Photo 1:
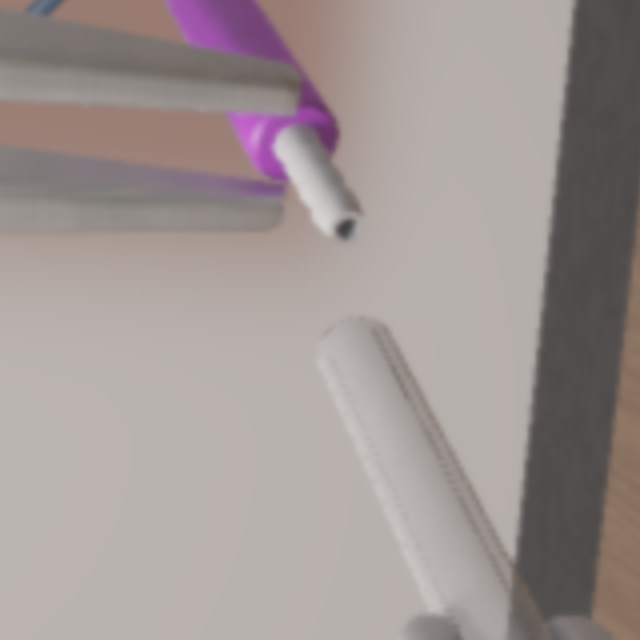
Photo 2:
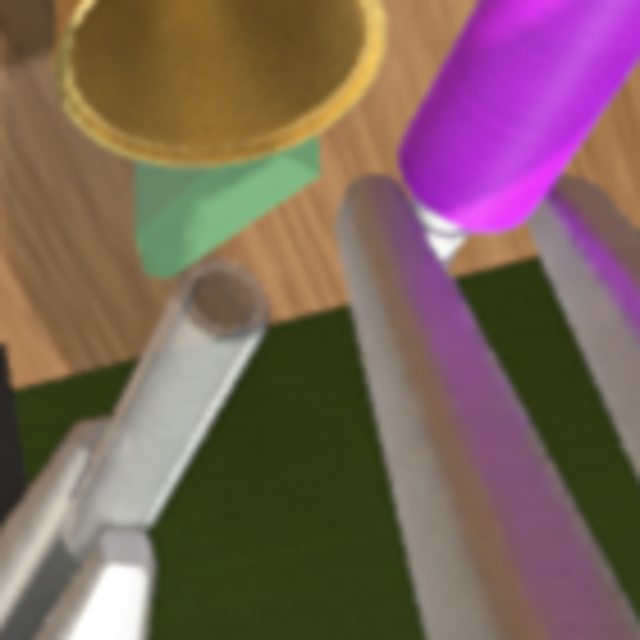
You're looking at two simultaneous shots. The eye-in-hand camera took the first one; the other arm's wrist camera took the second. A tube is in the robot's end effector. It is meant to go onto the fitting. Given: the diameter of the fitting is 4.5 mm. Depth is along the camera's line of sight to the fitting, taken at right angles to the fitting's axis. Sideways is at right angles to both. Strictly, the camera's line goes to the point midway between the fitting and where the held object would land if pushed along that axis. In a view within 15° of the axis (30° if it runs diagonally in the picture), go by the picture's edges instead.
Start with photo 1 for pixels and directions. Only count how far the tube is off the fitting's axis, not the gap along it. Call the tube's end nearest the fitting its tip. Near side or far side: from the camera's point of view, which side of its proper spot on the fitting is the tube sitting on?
Far side
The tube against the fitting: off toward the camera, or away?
away
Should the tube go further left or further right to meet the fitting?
right
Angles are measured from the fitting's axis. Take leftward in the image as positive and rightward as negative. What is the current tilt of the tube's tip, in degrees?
-2°
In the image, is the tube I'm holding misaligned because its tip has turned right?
Yes
